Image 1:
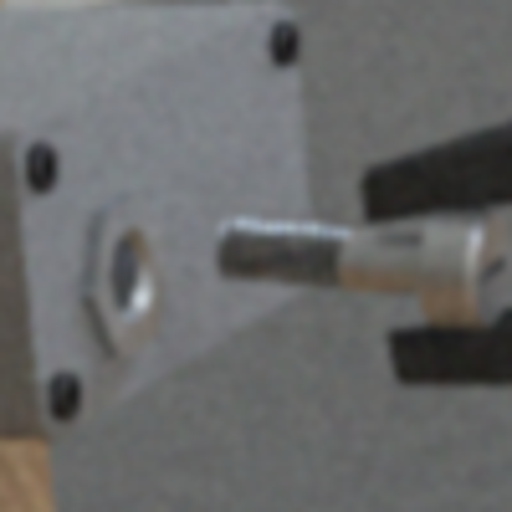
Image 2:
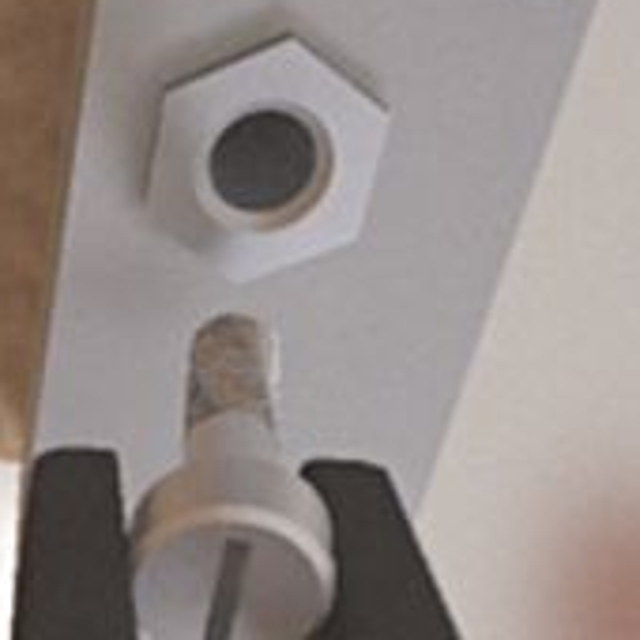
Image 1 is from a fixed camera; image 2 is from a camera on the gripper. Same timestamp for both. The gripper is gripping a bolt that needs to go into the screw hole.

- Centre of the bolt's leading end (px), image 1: (225, 250)
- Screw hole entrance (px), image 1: (131, 274)
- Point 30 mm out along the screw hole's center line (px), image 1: (349, 276)
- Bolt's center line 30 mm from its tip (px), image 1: (445, 266)
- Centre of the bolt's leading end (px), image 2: (233, 349)
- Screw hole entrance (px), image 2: (263, 168)
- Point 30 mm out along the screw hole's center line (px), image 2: (294, 333)
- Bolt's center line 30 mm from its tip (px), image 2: (227, 545)
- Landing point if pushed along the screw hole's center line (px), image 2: (228, 313)
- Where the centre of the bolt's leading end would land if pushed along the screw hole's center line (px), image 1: (177, 249)
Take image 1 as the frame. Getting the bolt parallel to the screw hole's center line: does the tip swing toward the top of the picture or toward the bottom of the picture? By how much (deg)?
Down, 4°
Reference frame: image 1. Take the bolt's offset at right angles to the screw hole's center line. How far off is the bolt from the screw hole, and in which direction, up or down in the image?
3.3 mm up
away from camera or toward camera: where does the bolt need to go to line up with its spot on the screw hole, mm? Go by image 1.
toward camera, 13.8 mm
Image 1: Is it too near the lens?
No
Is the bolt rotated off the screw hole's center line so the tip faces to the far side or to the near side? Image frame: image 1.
Near side
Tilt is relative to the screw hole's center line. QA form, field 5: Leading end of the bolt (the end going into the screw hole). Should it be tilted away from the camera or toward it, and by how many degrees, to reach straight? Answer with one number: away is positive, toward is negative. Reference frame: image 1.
2°
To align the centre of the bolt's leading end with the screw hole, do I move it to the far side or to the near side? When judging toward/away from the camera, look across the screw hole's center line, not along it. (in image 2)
Near side
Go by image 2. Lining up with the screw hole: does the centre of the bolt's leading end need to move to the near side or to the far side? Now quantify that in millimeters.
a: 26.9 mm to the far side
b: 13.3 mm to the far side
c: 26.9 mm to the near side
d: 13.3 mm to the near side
d
